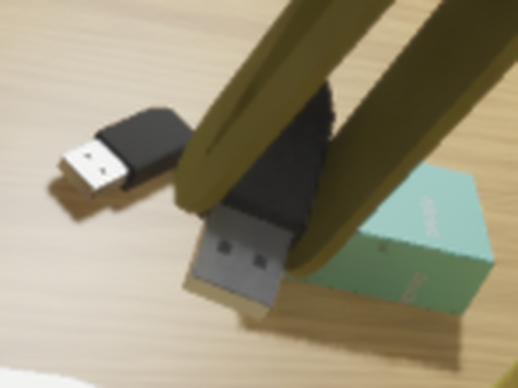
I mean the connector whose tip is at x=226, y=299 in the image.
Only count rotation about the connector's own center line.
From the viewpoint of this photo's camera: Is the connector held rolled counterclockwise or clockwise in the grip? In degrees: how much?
15° counterclockwise
